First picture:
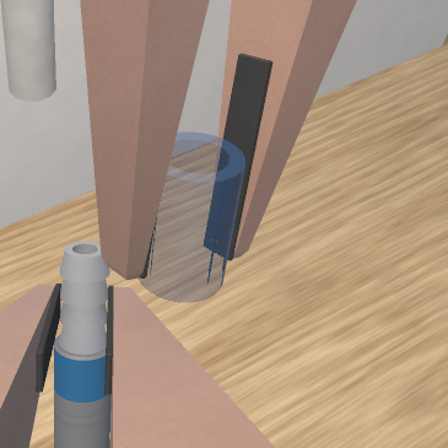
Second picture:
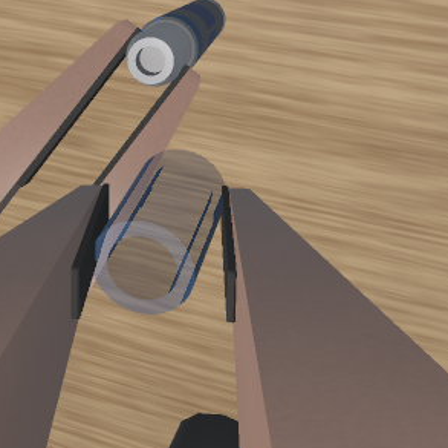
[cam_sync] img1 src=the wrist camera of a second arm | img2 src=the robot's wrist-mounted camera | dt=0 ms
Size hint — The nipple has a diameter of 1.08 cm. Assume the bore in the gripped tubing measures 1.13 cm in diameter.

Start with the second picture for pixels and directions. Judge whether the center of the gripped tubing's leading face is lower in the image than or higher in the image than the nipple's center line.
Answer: Lower
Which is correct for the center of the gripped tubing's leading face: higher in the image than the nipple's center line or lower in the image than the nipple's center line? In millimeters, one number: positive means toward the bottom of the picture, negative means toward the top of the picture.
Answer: 23.1
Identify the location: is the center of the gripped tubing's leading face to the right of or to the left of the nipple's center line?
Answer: Right
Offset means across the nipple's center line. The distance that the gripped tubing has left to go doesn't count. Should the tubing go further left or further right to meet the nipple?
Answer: left
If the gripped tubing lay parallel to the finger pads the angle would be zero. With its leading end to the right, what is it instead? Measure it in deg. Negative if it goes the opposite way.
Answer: 12
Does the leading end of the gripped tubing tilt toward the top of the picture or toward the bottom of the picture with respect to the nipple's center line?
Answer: Up
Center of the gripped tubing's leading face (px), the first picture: [179, 273]
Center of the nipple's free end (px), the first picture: [85, 249]
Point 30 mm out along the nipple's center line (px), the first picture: [87, 109]
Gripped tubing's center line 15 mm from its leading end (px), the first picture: [188, 209]
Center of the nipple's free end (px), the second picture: [150, 60]
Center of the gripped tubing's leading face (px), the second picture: [181, 190]
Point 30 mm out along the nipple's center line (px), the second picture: [121, 83]
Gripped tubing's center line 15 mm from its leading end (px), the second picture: [160, 232]
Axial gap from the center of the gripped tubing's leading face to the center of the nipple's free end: 2.1 mm
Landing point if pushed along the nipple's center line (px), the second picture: [183, 187]
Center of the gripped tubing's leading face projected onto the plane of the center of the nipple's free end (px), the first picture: [178, 284]
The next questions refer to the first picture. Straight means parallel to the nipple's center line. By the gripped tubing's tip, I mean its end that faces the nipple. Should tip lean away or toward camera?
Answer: toward
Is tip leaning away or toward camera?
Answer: away
